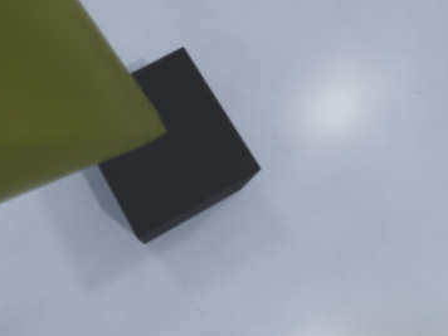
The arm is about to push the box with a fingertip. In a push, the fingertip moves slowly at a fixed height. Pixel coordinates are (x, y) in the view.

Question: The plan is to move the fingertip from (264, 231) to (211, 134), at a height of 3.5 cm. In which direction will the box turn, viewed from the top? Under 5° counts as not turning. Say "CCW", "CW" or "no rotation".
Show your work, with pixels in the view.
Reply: In the view, it goes mostly up.
The center of mass is at (162, 152). Projected to the push's height, it's at (162, 145).
The push's line passes right of the center of mass.
Pushing up, right of the center of mass, turns it counterclockwise.
Answer: CCW
